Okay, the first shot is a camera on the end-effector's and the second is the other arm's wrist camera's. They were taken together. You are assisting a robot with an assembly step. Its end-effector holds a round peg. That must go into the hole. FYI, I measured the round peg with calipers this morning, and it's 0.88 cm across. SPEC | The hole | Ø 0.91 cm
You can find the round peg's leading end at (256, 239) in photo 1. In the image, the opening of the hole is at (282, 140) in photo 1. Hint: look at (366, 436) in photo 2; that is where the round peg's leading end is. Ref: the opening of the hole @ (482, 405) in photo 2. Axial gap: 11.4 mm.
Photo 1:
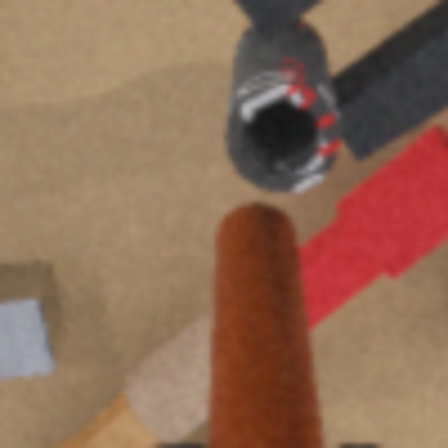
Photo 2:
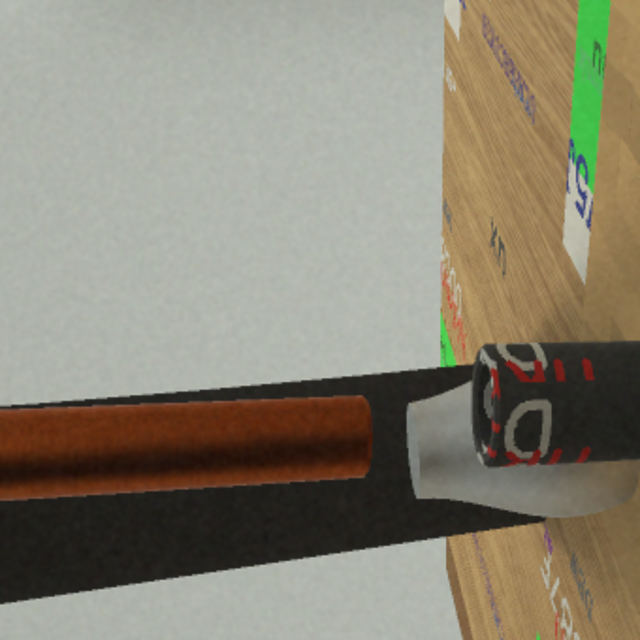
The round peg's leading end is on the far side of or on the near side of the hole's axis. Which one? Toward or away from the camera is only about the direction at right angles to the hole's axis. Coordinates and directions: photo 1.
far side

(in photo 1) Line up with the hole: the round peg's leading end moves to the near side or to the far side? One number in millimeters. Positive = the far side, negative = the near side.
-7.3

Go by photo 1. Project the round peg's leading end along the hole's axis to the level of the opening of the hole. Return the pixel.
(257, 199)

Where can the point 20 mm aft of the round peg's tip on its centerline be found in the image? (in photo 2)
(170, 446)

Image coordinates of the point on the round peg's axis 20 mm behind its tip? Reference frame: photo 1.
(260, 322)

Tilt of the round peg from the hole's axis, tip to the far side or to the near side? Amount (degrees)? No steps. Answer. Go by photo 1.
1° to the far side

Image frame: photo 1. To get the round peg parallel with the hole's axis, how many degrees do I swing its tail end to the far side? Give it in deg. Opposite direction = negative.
1

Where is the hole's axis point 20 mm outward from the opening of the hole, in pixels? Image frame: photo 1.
(284, 206)

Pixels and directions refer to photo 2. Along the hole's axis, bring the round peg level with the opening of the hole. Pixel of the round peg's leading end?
(469, 431)

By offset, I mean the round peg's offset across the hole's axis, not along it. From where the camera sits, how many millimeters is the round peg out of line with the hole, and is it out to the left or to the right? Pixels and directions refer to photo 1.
2.9 mm, to the left

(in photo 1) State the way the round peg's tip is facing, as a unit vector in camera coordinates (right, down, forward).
[-0.03, -0.27, 0.96]

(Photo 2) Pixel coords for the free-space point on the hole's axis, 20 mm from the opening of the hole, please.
(288, 412)
